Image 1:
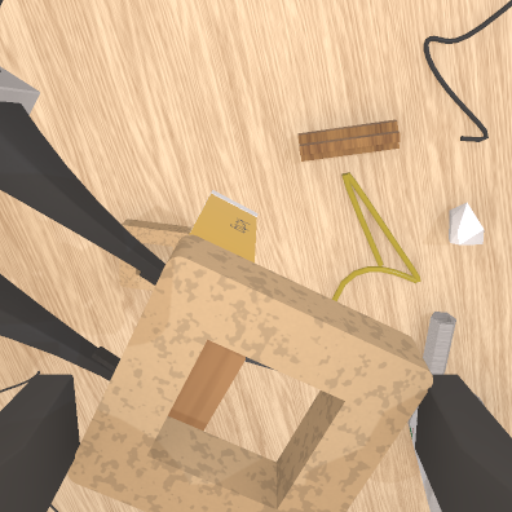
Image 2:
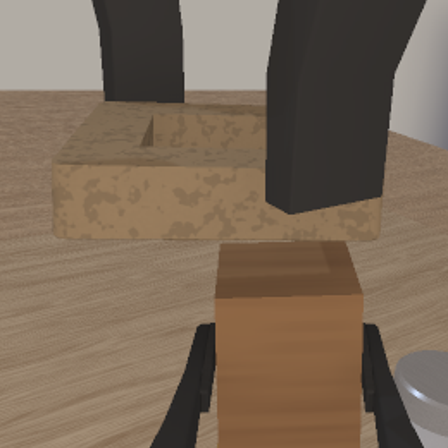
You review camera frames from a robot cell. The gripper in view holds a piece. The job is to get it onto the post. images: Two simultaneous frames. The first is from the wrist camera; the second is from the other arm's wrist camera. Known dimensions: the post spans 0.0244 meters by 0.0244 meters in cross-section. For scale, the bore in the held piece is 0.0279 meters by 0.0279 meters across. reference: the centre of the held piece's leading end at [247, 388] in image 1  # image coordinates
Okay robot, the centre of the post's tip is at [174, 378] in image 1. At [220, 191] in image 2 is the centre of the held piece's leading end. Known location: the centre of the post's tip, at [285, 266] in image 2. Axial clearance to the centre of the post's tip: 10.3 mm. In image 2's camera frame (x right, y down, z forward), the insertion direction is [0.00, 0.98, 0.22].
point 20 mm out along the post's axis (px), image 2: [285, 159]
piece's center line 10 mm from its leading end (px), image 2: [221, 141]
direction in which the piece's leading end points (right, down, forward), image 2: [-0.05, 0.98, 0.21]
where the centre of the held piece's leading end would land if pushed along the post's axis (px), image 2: [221, 241]
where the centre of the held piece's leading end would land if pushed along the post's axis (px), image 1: [248, 362]

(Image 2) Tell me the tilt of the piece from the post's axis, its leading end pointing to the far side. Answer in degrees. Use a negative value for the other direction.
0

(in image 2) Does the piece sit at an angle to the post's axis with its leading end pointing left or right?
left

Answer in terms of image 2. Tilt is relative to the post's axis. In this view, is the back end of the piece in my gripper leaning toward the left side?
No

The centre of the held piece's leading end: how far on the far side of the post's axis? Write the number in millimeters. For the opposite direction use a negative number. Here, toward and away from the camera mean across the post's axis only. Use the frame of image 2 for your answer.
13.2

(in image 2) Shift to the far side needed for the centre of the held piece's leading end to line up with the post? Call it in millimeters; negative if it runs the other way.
-13.2

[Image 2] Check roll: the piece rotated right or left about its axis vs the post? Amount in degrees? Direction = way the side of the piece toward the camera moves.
2° right

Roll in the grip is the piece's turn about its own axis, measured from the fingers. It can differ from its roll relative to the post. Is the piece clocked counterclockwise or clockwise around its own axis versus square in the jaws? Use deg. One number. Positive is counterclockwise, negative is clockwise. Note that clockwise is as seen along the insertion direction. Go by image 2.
-26

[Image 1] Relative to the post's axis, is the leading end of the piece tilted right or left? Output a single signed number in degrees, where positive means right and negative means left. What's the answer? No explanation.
1

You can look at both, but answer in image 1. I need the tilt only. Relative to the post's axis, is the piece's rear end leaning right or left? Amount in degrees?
1° left
